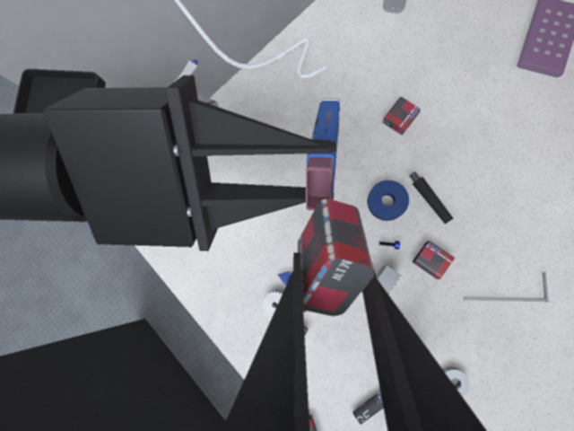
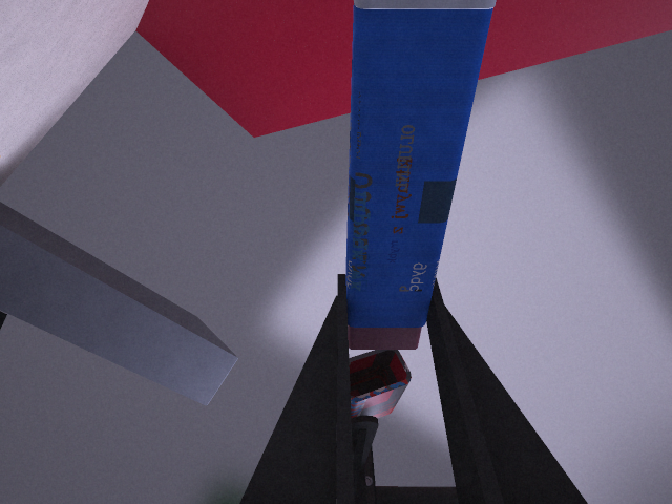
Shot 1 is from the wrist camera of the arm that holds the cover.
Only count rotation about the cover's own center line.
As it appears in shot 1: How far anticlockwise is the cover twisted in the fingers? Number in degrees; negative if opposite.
-20

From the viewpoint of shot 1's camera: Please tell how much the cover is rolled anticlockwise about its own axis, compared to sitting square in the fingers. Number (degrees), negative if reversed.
-20

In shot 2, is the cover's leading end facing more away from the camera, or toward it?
toward
